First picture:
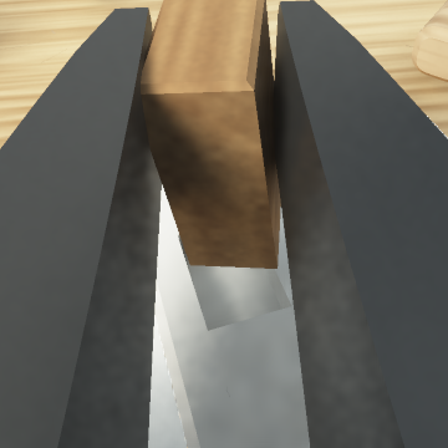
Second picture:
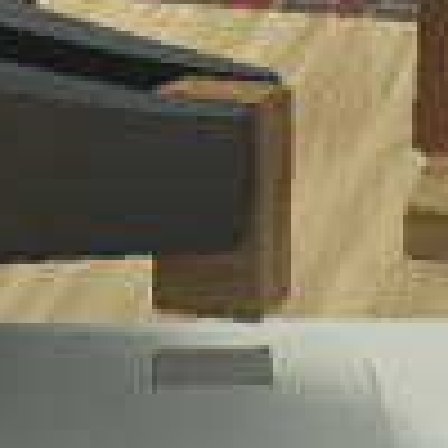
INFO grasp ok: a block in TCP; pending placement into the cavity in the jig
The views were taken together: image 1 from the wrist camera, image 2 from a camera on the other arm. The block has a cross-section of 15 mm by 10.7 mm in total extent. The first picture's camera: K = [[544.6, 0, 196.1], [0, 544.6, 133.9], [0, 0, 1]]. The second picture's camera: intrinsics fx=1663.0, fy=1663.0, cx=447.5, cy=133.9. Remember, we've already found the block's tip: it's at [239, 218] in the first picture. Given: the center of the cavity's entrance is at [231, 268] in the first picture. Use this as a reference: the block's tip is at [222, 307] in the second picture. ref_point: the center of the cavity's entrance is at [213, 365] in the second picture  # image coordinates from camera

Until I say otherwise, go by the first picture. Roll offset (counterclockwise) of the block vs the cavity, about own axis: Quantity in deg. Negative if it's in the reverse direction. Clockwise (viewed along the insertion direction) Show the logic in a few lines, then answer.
Across its tip, its midline runs from [204, 218] to [275, 219]
Matched to the cavity, that would run from [205, 230] to [273, 207]
So it's rolled about 25° clockwise
=> -25
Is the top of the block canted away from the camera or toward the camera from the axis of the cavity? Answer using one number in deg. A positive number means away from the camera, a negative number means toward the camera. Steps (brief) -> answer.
Tip at [239, 218]
20 mm back along its center line: [216, 106]
If it were straight, that would be at [239, 99]
The difference has a component of 6.2 px toward the camera
At about 6.04 px/mm, that's 6.2 / 6.04 = 1.0 mm
Its top leans asin(1.0 / 20) = 3° that way, so its tip points away from the camera
=> -3
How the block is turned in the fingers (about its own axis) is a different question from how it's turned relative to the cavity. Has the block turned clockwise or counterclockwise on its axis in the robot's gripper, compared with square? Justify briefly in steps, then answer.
Across its tip, its midline runs from [204, 218] to [275, 219]
Square in the fingers, that would run from [203, 222] to [275, 215]
So it's rolled about 8° clockwise
=> clockwise
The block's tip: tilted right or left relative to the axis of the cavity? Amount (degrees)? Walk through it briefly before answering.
Tip at [239, 218]
20 mm back along its center line: [216, 106]
If it were straight, that would be at [239, 99]
The difference has a component of 22.9 px left
At about 9.53 px/mm, that's 22.9 / 9.53 = 2.4 mm
Its top leans asin(2.4 / 20) = 7° that way, so its tip points right
=> right, 7°
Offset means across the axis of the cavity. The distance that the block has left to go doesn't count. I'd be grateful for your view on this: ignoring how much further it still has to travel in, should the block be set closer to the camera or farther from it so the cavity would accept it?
closer
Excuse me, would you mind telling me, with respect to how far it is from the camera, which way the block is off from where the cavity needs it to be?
Too far from the camera
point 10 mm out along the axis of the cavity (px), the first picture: [230, 223]
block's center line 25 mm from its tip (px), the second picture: [223, 120]
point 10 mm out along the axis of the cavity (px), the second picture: [214, 297]
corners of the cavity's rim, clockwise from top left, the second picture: [153, 347], [270, 345], [275, 385], [152, 386]
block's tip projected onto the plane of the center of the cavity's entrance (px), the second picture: [220, 371]
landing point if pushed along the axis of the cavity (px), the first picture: [239, 259]
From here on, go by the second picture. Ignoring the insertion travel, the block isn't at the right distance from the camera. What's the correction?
Move it farther from the camera.
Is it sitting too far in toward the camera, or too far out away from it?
Too far in toward the camera
